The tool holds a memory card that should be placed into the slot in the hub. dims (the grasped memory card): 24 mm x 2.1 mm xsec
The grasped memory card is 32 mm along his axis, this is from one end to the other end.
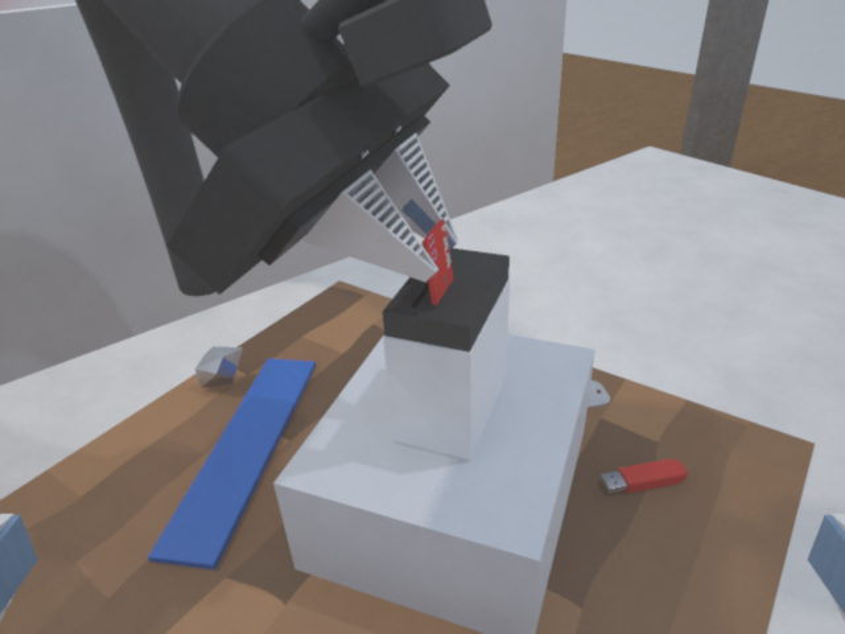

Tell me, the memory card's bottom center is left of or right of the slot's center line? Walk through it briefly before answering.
Bottom at (443, 292), slot at (422, 294)
Gap along the axis ≈ 2.4 mm
Pushed straight in, it lands at (443, 296)
Its miss has a component of 20.9 px right
Scale that way ≈ 2.09 px/mm
Offset = 20.9 / 2.09 = 10.0 mm
Answer: Right

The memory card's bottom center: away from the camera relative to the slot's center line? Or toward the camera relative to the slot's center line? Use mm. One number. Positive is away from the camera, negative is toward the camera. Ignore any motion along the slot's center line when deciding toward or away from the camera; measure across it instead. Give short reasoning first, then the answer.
Bottom at (443, 292), slot at (422, 294)
Gap along the axis ≈ 2.4 mm
Pushed straight in, it lands at (443, 296)
Its miss has a component of 3.2 px toward the camera
Scale that way ≈ 1.09 px/mm
Offset = 3.2 / 1.09 = 2.9 mm
Answer: -2.9

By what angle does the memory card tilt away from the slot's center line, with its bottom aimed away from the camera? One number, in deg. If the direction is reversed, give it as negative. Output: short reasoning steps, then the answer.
If it were straight, the memory card would be seen about 59° from end-on
It's seen about 61° from end-on
Its top leans 61 - 59 = 2° away from the camera, so its bottom points toward the camera
Answer: -2

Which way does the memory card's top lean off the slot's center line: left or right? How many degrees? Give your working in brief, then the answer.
Bottom at (443, 292)
30 mm back along its center line: (433, 234)
If it were straight, that would be at (441, 234)
The difference has a component of 7.6 px left
At about 2.23 px/mm, that's 7.6 / 2.23 = 3.4 mm
Its top leans asin(3.4 / 30) = 7° that way, so its bottom points right
Answer: 7° left
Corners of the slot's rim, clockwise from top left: (428, 281), (433, 282), (415, 307), (410, 306)
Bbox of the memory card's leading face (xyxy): [432, 279, 453, 305]
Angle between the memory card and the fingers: 41°
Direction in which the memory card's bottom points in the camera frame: [0.16, 0.85, 0.51]
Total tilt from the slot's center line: 7°
